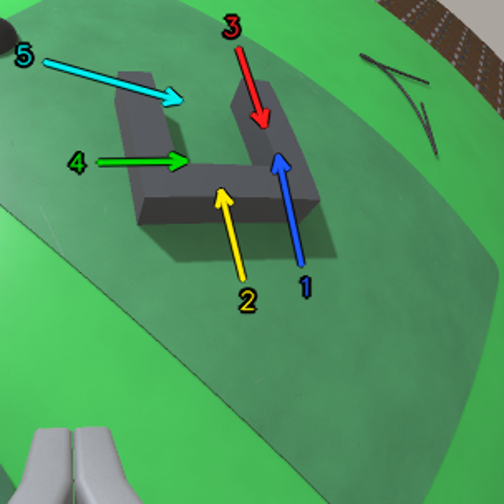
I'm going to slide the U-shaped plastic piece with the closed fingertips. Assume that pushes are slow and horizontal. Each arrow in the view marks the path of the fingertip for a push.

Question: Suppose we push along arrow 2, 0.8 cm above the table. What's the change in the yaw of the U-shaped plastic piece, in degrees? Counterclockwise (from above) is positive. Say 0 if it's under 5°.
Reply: 0
